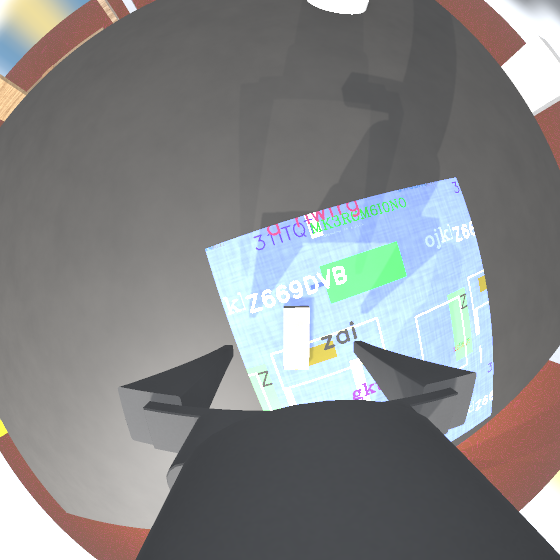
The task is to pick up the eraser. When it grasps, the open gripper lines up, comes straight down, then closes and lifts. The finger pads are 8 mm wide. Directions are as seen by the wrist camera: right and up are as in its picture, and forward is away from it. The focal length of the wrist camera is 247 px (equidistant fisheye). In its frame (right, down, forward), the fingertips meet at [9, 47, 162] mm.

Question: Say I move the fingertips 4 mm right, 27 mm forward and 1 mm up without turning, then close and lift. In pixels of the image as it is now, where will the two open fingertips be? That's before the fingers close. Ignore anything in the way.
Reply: [245, 339] and [348, 336]

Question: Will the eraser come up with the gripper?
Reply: Yes

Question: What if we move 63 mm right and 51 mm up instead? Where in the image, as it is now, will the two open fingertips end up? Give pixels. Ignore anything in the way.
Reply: [326, 275] and [431, 273]

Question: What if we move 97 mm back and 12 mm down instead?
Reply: [186, 455] and [422, 441]

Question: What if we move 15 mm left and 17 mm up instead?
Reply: [210, 325] and [332, 323]
